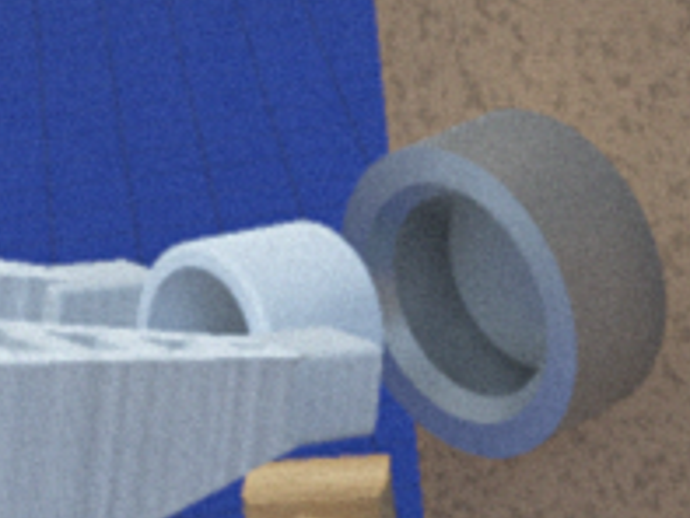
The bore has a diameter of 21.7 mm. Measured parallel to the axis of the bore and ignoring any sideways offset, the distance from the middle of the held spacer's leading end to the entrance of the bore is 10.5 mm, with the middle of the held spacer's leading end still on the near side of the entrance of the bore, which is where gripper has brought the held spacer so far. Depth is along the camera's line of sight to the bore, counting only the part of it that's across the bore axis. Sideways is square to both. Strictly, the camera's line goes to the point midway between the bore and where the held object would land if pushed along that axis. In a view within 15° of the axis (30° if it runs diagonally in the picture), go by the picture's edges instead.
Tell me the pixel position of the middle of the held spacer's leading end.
[313, 322]
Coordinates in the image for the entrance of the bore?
[454, 303]
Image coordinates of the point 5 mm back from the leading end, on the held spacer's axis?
[276, 331]
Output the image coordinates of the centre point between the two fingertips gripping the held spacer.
[243, 343]
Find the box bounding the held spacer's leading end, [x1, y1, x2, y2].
[246, 222, 383, 422]
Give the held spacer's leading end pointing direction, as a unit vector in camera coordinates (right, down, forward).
[0.70, -0.09, 0.71]
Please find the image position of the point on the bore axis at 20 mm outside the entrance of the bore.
[311, 370]
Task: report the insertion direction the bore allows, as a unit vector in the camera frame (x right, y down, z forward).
[0.69, -0.26, 0.68]
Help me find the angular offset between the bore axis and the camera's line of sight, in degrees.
50
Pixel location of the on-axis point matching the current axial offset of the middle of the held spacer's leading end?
[380, 338]
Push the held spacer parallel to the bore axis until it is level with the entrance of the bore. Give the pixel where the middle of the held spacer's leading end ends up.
[386, 289]
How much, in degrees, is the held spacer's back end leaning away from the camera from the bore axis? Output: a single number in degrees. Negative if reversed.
-4
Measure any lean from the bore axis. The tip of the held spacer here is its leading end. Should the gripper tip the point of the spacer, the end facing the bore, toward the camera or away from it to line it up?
Toward the camera
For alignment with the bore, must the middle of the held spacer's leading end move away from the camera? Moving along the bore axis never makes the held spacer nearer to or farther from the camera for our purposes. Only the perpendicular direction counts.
No
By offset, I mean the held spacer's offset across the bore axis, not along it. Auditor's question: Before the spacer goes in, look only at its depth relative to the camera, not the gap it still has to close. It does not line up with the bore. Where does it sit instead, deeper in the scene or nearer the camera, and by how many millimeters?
Deeper in the scene, 9 mm
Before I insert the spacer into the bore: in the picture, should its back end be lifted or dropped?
Dropped
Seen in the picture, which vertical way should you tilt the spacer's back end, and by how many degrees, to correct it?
Down, 9°
